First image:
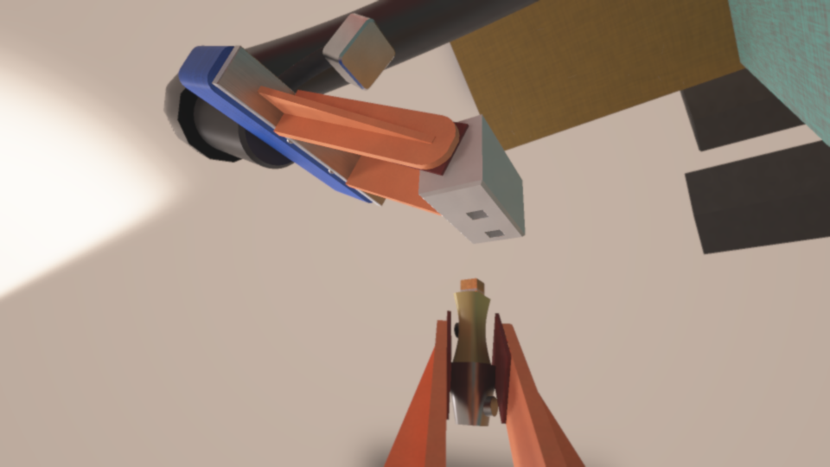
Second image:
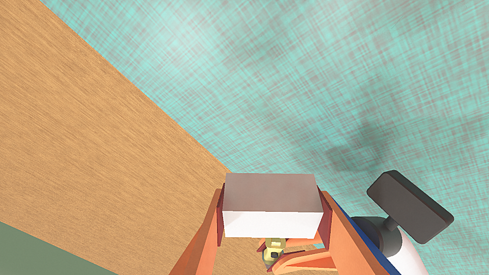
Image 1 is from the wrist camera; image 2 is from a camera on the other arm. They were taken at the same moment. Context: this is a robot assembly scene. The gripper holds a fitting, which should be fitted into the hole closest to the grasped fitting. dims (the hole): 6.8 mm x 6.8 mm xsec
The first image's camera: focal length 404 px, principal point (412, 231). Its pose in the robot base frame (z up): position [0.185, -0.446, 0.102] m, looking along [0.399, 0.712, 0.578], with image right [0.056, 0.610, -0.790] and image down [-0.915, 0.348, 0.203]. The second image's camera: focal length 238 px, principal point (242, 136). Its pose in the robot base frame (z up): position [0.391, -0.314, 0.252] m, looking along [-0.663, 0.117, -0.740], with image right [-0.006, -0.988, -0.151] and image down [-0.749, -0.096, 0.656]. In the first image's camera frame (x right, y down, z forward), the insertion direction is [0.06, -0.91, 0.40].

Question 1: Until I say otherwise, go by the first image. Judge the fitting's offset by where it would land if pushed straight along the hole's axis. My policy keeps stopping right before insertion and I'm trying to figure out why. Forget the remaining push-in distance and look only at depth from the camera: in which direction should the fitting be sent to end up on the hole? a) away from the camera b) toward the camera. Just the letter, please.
a

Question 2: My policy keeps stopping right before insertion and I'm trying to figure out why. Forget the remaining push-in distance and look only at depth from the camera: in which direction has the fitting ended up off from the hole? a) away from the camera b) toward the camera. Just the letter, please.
b

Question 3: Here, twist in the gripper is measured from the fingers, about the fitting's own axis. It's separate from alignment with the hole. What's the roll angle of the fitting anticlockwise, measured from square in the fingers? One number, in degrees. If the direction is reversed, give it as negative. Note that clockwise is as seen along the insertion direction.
31

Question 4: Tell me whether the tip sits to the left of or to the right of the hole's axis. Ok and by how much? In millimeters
left, 1.8 mm

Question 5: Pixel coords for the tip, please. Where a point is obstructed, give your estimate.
(472, 281)

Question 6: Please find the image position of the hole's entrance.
(477, 215)

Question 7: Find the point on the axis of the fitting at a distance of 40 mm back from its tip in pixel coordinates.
(472, 403)

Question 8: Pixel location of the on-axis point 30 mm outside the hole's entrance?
(477, 289)

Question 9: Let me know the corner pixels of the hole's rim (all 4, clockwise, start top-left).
(465, 213), (482, 210), (488, 217), (472, 220)

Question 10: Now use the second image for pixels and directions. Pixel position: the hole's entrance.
(272, 216)

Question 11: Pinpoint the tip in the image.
(276, 238)

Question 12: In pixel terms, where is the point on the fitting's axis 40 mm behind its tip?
(272, 261)

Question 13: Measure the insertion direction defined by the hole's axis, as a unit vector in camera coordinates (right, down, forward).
[-0.01, -0.75, -0.66]

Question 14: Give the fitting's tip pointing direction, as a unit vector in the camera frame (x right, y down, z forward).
[-0.01, -0.75, -0.66]

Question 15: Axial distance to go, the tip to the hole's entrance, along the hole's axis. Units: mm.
28.1 mm

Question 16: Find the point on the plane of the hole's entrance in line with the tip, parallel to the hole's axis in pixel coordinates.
(279, 216)

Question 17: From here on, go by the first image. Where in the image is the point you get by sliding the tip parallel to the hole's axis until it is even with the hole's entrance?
(472, 210)
